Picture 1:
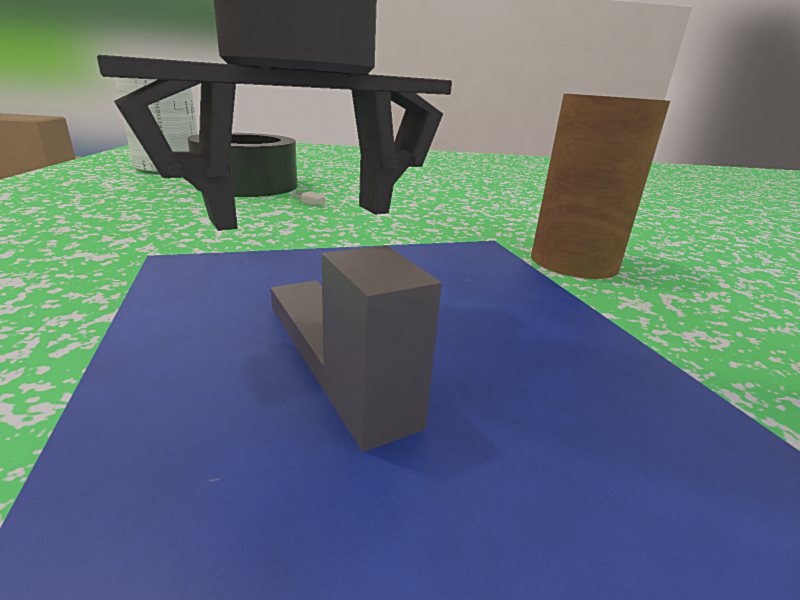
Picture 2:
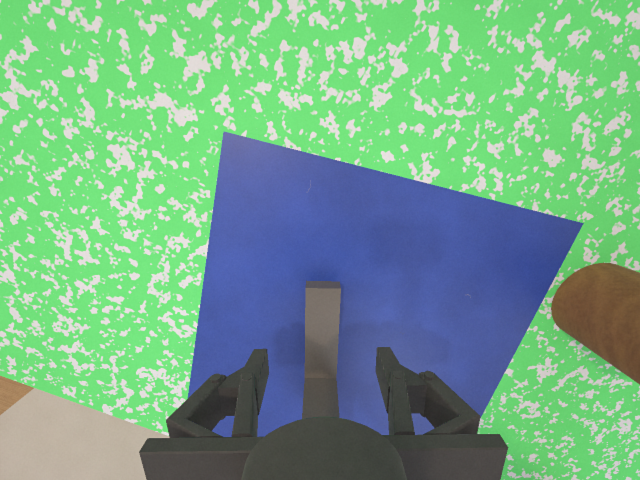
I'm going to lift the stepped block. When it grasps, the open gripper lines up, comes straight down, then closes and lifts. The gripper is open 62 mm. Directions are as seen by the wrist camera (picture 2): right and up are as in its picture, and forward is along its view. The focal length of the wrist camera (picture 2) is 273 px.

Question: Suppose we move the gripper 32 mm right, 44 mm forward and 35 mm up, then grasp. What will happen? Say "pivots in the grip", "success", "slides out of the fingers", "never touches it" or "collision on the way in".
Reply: collision on the way in
